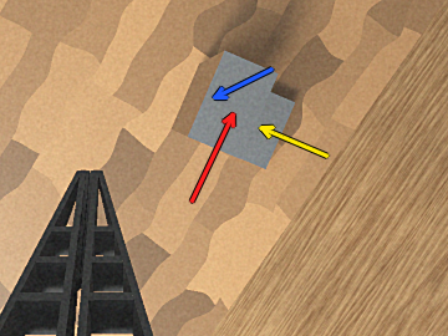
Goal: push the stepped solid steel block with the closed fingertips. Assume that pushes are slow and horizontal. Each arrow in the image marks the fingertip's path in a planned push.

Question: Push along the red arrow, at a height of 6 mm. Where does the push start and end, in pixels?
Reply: From (192, 201) to (233, 114)

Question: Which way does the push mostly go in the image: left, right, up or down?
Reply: up

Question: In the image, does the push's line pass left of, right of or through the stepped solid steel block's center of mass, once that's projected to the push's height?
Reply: Right of it

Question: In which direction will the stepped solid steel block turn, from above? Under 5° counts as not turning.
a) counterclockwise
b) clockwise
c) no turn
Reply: a
